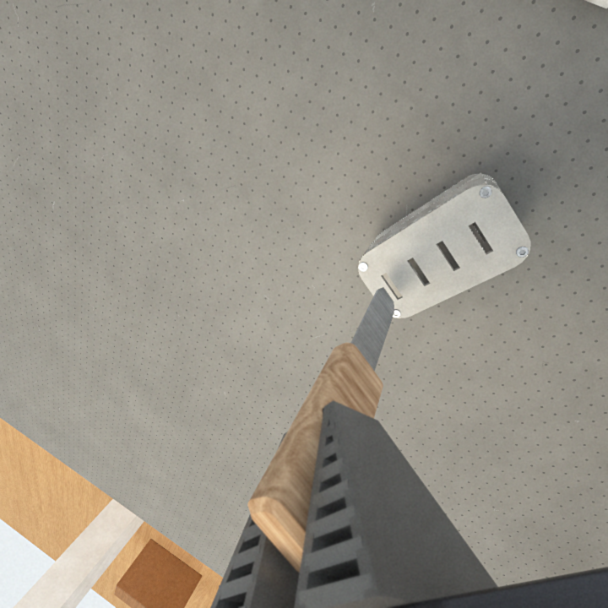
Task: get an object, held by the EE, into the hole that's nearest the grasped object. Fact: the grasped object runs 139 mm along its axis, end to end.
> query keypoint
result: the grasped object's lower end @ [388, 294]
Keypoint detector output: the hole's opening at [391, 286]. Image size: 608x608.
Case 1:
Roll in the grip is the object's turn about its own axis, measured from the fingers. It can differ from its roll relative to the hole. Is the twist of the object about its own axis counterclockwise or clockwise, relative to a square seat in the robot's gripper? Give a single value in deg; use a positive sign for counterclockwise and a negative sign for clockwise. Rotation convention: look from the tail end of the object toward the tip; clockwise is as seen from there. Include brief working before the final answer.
Across its tip, its midline runs from [383, 287] to [393, 302]
Square in the fingers, that would run from [381, 288] to [394, 301]
So it's rolled about 11° clockwise
Final answer: -11

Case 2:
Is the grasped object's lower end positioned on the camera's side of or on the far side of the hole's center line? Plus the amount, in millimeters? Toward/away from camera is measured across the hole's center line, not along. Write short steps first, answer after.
Tip at [388, 294], hole at [391, 286]
Gap along the axis ≈ 8.0 mm
Pushed straight in, it lands at [390, 289]
Its miss has a component of 2.7 px away from the camera
Scale that way ≈ 1.64 px/mm
Offset = 2.7 / 1.64 = 1.6 mm
Final answer: far side, 1.6 mm

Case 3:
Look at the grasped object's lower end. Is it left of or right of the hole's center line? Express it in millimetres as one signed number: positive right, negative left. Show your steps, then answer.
Tip at [388, 294], hole at [391, 286]
Gap along the axis ≈ 8.0 mm
Pushed straight in, it lands at [390, 289]
Its miss has a component of 0.3 px left
Scale that way ≈ 1.82 px/mm
Offset = 0.3 / 1.82 = 0.2 mm
Final answer: -0.2

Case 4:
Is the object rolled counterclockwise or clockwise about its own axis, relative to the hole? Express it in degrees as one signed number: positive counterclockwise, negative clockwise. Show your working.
Across its tip, its midline runs from [383, 287] to [393, 302]
Matched to the hole, that would run from [383, 287] to [393, 302]
So it's rolled about 0°
Final answer: 0
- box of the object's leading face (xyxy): [382, 287, 393, 302]
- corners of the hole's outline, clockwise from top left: [380, 275], [386, 272], [403, 297], [397, 300]
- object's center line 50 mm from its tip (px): [368, 341]
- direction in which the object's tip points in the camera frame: [0.37, -0.42, 0.83]
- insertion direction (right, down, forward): [0.37, -0.43, 0.83]
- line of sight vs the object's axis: 25°
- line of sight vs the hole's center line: 24°
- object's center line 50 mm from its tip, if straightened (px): [368, 341]
